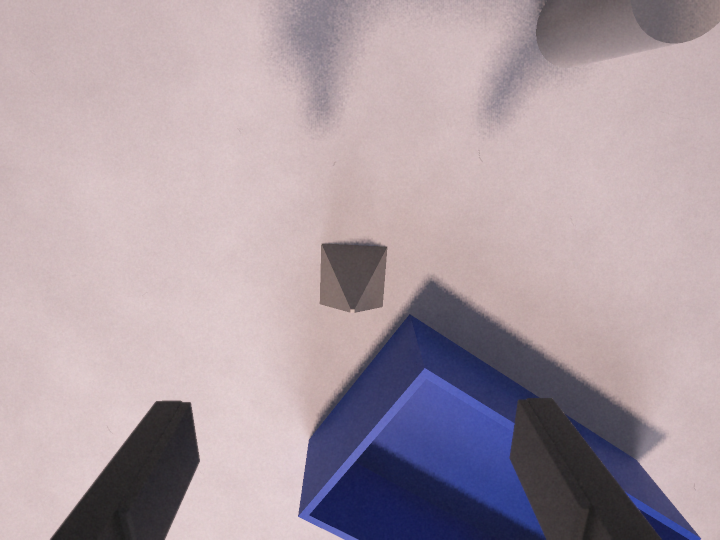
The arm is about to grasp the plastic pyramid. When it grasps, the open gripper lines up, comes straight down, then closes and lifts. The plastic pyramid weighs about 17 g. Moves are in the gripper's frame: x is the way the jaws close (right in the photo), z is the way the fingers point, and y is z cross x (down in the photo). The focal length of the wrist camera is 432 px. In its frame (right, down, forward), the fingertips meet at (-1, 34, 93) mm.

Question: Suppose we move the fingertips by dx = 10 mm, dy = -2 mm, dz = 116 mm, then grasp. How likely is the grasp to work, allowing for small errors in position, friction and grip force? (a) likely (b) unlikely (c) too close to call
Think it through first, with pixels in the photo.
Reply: Open fingertips: (303, 257) and (448, 256)
Their height above the table: 28 mm
Way in: clear.
Between the pads: nothing. They close 4 mm to the side of it.
Answer: b

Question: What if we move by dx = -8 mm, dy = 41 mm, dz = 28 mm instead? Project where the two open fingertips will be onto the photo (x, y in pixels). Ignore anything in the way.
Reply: (218, 479) and (440, 477)

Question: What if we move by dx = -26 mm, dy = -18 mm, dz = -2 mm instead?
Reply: (47, 365) and (396, 363)

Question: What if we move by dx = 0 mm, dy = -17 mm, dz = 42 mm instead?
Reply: (238, 285) and (469, 284)
